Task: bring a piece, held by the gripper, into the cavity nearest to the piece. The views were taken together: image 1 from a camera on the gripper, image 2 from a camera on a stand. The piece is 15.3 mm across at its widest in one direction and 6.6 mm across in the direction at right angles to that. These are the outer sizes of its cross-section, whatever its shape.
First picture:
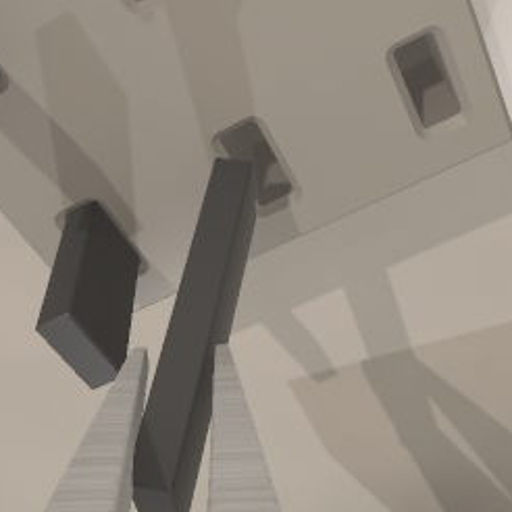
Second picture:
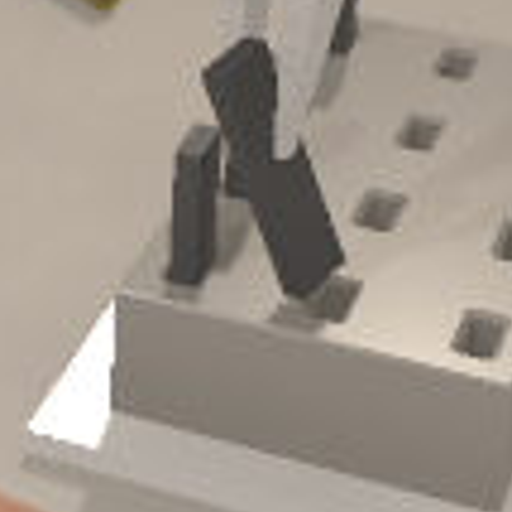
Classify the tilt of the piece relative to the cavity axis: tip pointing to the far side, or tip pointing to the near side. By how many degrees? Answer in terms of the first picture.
18° to the near side
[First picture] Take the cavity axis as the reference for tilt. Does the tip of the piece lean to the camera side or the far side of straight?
It leans to the camera side, by 18°.
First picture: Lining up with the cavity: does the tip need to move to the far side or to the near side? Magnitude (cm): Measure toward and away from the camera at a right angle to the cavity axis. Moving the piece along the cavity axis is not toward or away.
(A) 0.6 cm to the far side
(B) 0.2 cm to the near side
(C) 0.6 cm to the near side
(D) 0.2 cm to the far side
B
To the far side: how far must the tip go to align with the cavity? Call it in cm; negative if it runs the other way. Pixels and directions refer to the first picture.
-0.2
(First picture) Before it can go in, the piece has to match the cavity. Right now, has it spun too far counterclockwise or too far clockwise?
clockwise
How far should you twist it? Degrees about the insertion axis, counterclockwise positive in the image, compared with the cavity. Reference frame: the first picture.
+27
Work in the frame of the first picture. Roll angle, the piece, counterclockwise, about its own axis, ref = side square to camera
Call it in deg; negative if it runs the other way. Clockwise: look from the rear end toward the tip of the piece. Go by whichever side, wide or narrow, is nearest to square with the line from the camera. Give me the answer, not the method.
13
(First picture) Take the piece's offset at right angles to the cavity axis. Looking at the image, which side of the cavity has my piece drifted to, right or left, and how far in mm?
Left, 4 mm
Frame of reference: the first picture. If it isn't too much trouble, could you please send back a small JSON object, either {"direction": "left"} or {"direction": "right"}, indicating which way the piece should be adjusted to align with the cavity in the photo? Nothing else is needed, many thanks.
{"direction": "right"}
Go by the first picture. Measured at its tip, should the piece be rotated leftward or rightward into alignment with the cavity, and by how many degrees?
Leftward, 13°
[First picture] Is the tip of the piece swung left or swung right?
It's swung right.
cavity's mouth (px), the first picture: (257, 169)
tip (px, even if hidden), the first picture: (236, 188)
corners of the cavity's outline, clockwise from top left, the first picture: (218, 141), (255, 123), (295, 195), (260, 211)
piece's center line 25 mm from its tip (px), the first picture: (208, 301)
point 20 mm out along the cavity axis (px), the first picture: (262, 227)
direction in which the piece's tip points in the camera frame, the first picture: [0.15, -0.83, 0.54]
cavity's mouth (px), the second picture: (333, 298)
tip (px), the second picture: (315, 278)
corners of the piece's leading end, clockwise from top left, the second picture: (285, 294), (326, 256), (345, 262), (304, 301)
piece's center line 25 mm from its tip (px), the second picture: (282, 188)
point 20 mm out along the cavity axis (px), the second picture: (339, 220)
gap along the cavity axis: 0.4 cm
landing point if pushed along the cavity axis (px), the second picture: (314, 293)
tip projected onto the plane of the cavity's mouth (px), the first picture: (236, 178)
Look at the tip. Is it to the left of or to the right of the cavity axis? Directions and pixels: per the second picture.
left
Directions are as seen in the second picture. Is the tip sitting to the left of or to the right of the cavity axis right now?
left
